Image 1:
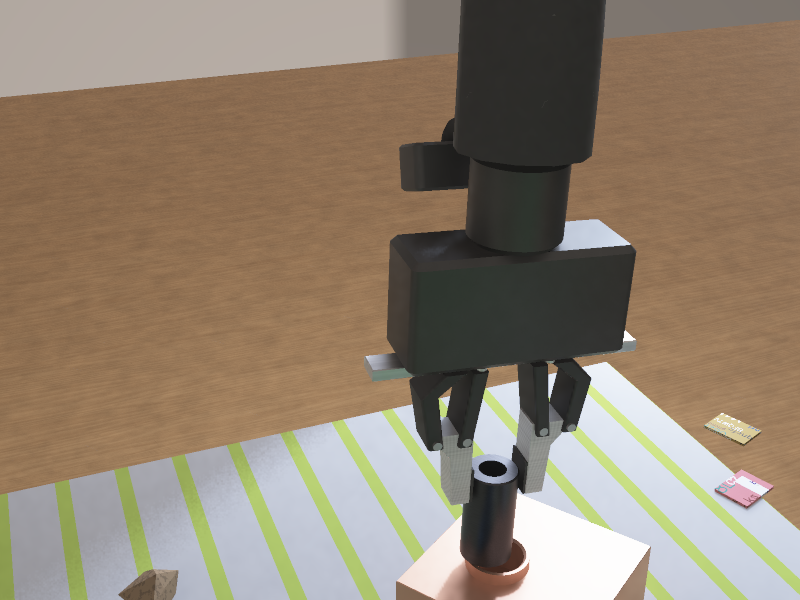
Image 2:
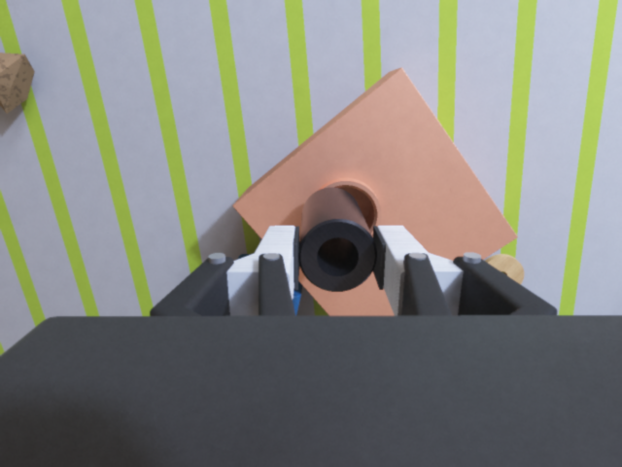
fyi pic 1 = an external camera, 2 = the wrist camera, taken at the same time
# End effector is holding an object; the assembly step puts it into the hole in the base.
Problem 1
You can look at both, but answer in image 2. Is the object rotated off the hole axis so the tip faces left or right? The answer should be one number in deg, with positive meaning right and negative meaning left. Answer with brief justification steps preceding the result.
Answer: Tip at (331, 216)
50 mm back along its center line: (337, 255)
If it were straight, that would be at (330, 257)
The difference has a component of 6.7 px right
At about 2.85 px/mm, that's 6.7 / 2.85 = 2.4 mm
Its back end leans asin(2.4 / 50) = 3° that way, so its tip points left
Answer: -3
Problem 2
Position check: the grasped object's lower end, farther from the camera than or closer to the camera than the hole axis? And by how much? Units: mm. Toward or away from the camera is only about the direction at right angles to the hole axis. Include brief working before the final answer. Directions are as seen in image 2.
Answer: Image 2: tip at (331, 216), hole at (345, 216)
Image 1: tip at (485, 550), hole at (497, 553)
Let g be the gap along the axis, d the offset away from image 2's camera, and s the offset to the right in image 2
s ≈ -6.7 mm
In image 2 it looks -0.9 mm out along the axis: 0.29 g + 0.95 d + 0.06 s = -0.9
In image 1 it looks 1.0 mm out along the axis: 0.76 g - 0.58 d + 0.3 s = 1.0
Solving: g = 2.9 mm, d = -1.4 mm
Answer: closer, 1.4 mm
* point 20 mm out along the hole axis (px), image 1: (499, 523)
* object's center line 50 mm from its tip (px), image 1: (492, 471)
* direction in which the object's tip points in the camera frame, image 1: [-0.03, 0.90, 0.43]
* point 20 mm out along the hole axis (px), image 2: (346, 229)
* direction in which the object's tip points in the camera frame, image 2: [0.00, -0.32, 0.95]
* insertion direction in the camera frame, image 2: [0.05, -0.33, 0.94]
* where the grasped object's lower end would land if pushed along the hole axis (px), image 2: (331, 214)
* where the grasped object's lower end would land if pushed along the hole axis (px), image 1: (485, 554)
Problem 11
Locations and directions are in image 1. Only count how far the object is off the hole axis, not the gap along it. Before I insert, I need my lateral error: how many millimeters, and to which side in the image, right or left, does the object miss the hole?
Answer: 6.6 mm, left
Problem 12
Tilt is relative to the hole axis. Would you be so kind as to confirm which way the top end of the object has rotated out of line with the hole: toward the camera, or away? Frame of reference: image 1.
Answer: Away
